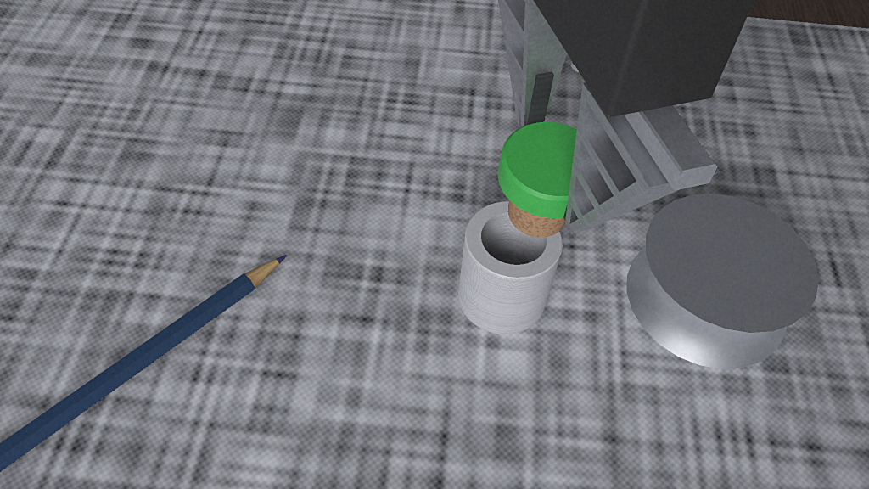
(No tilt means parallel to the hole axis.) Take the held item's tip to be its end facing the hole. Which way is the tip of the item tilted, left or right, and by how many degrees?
Left, 2 degrees
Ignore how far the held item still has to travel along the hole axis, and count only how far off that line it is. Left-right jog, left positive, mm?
5.9 mm
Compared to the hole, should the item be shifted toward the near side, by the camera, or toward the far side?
Toward the near side, 2.6 mm.
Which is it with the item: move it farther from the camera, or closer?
Move it closer to the camera, 2.6 mm.
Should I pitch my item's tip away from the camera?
No.
